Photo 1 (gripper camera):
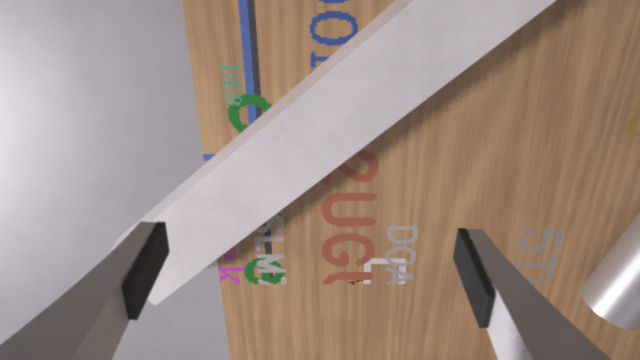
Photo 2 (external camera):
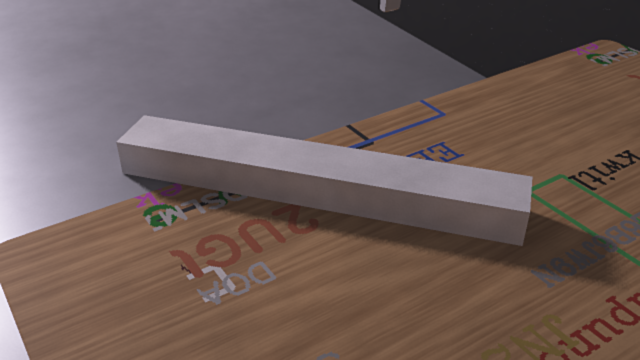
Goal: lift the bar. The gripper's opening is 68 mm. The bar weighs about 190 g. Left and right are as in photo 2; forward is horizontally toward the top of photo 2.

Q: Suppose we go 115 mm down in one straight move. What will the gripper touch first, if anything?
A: The bar
